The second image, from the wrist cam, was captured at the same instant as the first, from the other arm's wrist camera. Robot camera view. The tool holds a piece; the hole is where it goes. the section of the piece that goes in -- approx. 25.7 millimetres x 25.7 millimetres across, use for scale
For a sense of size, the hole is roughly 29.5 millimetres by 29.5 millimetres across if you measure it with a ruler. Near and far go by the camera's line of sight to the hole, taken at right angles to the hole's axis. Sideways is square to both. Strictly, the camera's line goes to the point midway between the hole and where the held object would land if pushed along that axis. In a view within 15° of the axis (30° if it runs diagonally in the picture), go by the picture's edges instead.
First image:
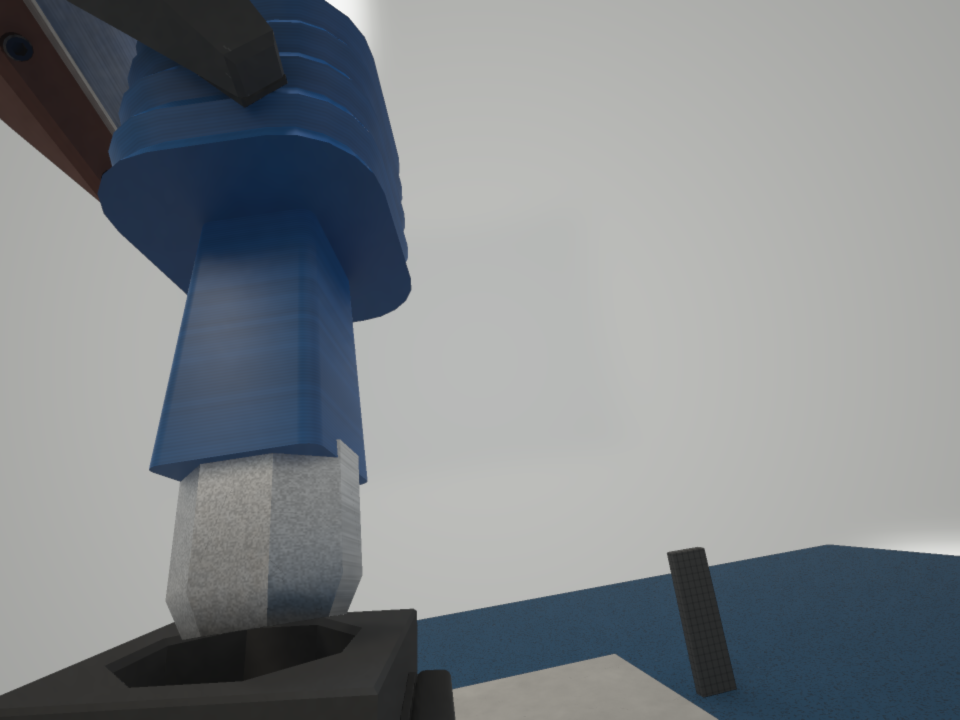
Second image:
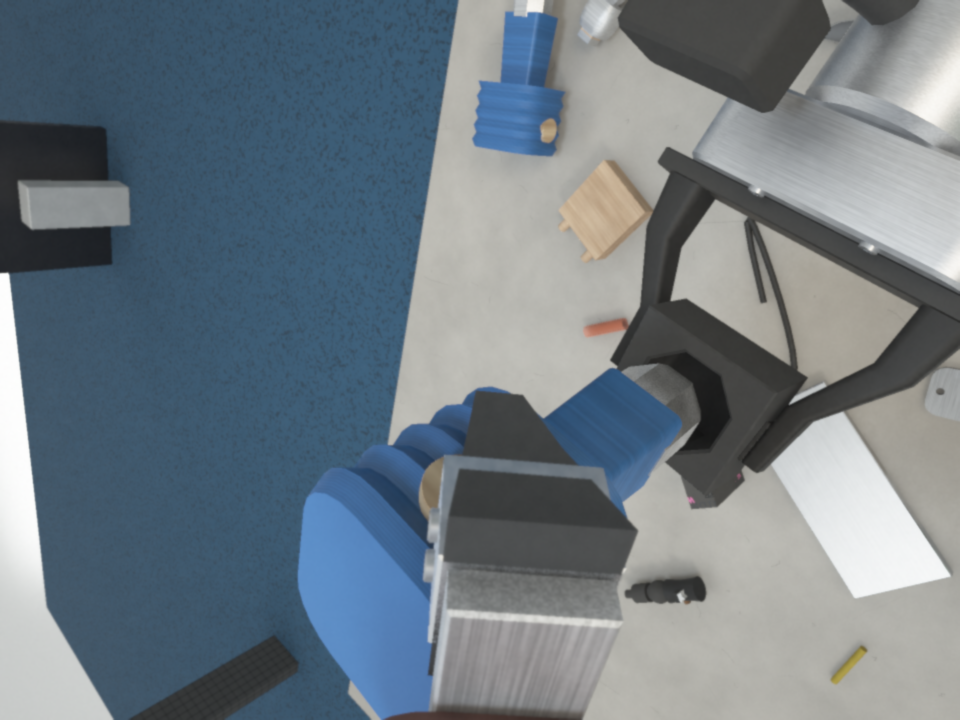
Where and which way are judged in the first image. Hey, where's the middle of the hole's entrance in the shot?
x=245, y=644
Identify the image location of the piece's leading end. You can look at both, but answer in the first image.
x=269, y=626
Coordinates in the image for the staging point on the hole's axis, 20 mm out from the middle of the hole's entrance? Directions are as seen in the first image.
x=256, y=503
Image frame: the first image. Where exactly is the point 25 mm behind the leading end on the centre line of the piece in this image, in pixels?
x=275, y=461
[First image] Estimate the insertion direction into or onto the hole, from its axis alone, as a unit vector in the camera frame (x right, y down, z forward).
[0.05, 0.96, -0.27]
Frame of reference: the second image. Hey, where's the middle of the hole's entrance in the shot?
x=677, y=403
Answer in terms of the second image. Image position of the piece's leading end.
x=665, y=398
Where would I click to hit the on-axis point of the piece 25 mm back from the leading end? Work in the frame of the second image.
x=620, y=433
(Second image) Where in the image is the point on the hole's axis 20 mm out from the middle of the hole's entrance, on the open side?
x=642, y=418
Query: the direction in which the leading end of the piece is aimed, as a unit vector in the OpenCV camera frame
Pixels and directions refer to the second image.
[0.69, -0.35, 0.64]
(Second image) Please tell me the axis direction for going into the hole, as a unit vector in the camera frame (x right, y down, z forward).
[0.71, -0.16, 0.69]
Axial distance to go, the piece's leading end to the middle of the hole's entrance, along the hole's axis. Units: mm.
2.4 mm
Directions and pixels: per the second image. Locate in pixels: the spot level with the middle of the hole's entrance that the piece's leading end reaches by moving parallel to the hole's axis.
x=669, y=396
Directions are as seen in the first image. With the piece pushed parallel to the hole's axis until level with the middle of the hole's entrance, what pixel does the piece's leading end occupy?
x=267, y=643
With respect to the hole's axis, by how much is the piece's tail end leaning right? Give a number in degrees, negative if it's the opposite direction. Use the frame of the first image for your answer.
-1
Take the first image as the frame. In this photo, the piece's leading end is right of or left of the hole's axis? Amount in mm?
3.0 mm right
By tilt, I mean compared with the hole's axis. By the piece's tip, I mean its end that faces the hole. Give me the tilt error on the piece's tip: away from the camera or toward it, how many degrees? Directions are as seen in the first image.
Toward the camera, 11°
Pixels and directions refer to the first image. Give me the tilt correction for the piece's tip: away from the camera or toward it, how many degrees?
Away from the camera, 11°
